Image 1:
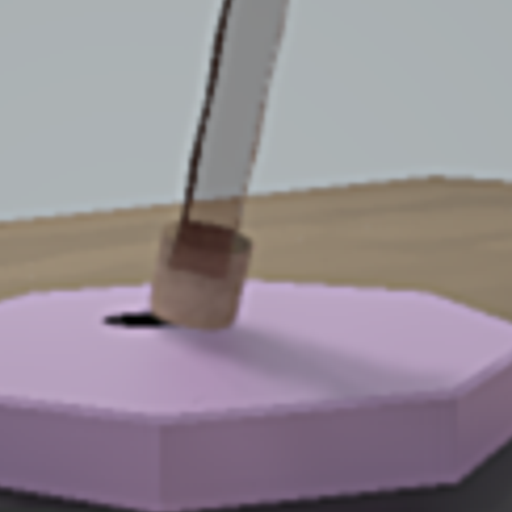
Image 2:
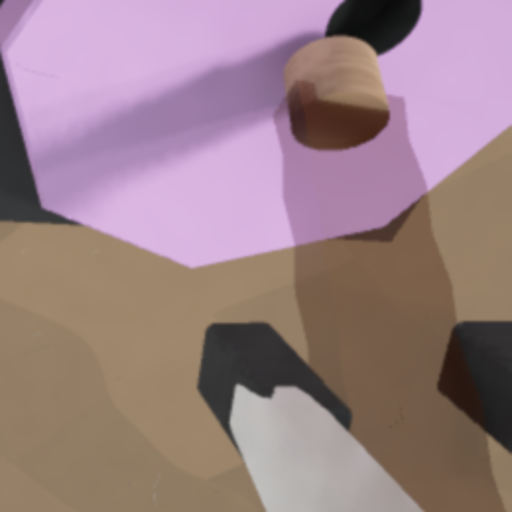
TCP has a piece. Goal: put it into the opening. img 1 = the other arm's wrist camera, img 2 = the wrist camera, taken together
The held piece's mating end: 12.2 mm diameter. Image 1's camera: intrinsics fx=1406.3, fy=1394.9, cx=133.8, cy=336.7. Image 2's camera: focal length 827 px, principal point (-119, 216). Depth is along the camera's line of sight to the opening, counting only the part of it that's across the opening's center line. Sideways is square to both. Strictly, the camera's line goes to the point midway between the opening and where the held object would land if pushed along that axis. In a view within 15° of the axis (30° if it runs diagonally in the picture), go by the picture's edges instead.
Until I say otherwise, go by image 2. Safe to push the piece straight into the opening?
No. Tilt the piece's rear end 16° right, pivoting on its leading end. Shift the piece 8 mm right and 1 mm closer to the camera. Then slide it straight in.
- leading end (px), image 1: (192, 312)
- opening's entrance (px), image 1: (148, 319)
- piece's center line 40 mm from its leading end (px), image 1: (253, 19)
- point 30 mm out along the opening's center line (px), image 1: (142, 102)
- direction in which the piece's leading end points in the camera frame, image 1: [-0.17, 0.91, 0.38]
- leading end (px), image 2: (328, 66)
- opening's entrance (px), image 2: (373, 21)
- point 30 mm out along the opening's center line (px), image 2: (487, 150)
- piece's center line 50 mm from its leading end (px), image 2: (387, 379)
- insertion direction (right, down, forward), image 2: [0.00, -0.67, 0.74]
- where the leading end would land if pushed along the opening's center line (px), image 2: (324, 60)
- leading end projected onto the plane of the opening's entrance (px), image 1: (192, 325)
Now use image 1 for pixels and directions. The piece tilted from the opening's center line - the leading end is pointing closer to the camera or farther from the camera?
farther
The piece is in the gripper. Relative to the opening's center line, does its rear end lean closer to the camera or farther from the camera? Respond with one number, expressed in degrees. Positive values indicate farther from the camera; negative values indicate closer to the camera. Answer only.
-11
